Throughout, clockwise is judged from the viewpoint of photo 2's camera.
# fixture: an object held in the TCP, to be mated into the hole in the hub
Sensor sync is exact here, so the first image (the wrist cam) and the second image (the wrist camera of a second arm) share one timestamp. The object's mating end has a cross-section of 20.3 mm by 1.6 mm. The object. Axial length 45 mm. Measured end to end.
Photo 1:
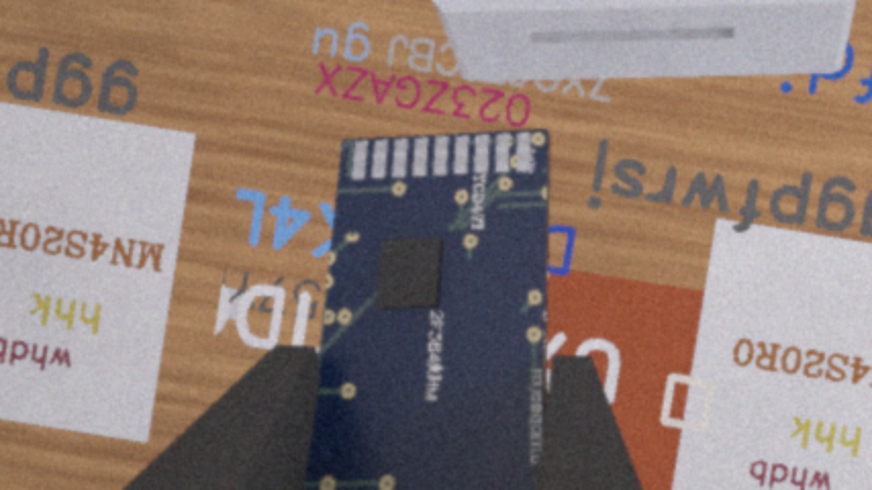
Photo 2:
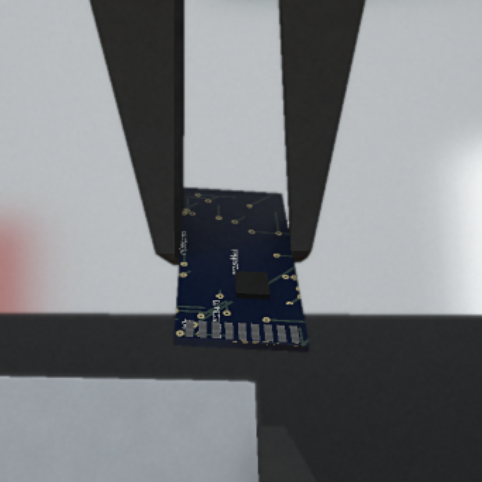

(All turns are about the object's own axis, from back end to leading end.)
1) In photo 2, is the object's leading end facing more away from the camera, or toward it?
Toward

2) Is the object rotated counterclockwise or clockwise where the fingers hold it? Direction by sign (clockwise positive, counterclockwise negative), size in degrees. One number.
8
